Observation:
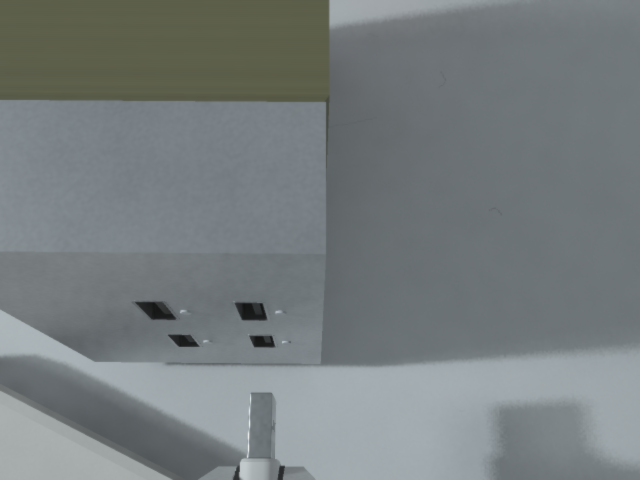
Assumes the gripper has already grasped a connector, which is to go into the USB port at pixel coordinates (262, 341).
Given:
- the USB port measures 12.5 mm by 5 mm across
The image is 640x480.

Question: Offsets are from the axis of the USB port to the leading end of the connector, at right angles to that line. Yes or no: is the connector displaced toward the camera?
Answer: Yes

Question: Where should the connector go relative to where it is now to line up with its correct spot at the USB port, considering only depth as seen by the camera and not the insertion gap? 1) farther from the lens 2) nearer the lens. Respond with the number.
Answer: 1

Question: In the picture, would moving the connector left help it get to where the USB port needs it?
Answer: Yes
